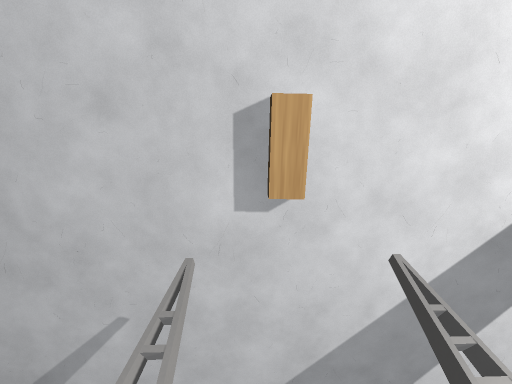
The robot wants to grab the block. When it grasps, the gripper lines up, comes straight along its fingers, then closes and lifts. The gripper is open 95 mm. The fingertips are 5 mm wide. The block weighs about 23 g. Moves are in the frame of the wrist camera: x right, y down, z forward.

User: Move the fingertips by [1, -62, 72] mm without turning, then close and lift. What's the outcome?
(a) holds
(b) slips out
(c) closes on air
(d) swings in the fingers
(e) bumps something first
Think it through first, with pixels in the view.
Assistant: Open fingertips: [219, 156] and [338, 154]
Their height above the table: 8 mm
Way in: clear.
The fingers overlap it by 10 mm from their tips.
Width at the pads: 29 mm
Once gripped, the pads press on it head-on.
Weight: about 23 g
Center of mass: [287, 148]
The pads can hold that.
Answer: a
